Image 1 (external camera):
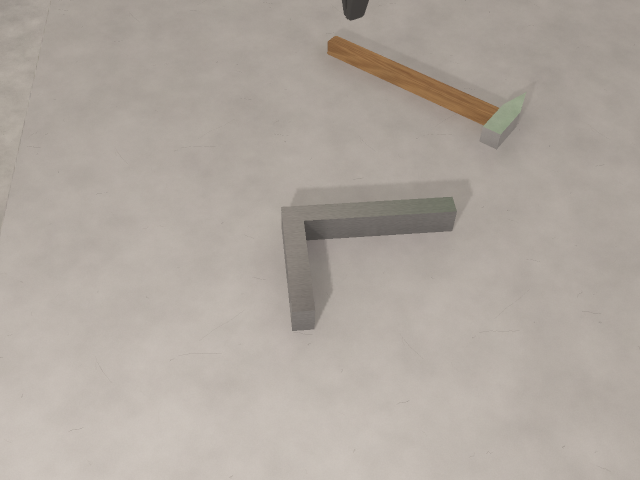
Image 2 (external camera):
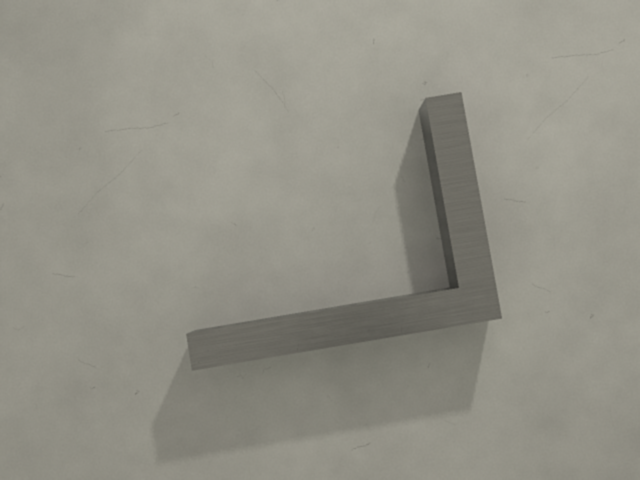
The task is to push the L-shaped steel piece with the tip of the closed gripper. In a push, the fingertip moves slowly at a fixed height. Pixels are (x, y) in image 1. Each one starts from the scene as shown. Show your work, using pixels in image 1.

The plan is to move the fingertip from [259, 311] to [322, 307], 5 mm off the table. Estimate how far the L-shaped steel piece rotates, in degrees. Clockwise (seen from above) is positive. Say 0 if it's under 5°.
Center of mass: [342, 239]
Looking along the push, its line passes 70 mm right of the center of mass.
Pushing on the right turns it counterclockwise.
Answer: -18

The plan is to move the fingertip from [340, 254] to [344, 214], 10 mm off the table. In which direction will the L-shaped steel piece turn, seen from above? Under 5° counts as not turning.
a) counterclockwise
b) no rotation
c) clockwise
Center of mass: [342, 239]
The line of the push goes through the center of mass.
That leaves almost no lever to turn it.
Answer: b

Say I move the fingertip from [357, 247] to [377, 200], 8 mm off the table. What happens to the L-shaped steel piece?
Center of mass: [342, 239]
Looking along the push, its line passes 15 mm right of the center of mass.
Pushing on the right turns it counterclockwise.
Answer: It slides, and turns counterclockwise by about 20° (seen from above).

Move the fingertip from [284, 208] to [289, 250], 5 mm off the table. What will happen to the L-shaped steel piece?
Center of mass: [342, 239]
Looking along the push, its line passes 50 mm right of the center of mass.
Pushing on the right turns it counterclockwise.
Answer: It slides, and turns counterclockwise by about 20° (seen from above).

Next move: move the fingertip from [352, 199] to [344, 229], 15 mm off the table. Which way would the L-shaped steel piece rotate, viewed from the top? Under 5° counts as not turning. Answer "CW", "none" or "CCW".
Center of mass: [342, 239]
The line of the push goes through the center of mass.
That leaves almost no lever to turn it.
Answer: none
